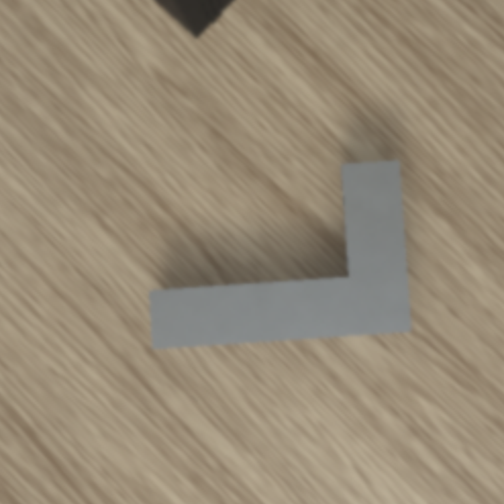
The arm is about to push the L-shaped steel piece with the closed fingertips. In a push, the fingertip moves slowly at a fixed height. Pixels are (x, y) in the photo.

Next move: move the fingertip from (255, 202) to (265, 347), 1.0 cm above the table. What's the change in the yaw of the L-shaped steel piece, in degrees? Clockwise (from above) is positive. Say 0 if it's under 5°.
-31
